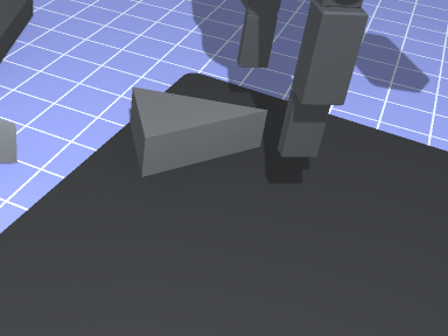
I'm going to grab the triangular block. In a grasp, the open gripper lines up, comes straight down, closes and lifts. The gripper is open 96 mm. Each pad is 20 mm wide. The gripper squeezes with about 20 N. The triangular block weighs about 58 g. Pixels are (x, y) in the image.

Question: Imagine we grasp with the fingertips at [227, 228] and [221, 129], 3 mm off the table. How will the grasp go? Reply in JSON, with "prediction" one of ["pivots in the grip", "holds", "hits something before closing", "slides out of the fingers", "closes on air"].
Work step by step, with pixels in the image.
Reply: Way in: clear.
The fingers overlap it by 24 mm from their tips.
Width at the pads: 21 mm
Once gripped, the pads press on it about 20° from head-on.
Weight: about 58 g
Center of mass: [180, 129], 27 mm horizontally from the middle of where it's gripped
The pads can hold that.
Answer: {"prediction": "holds"}
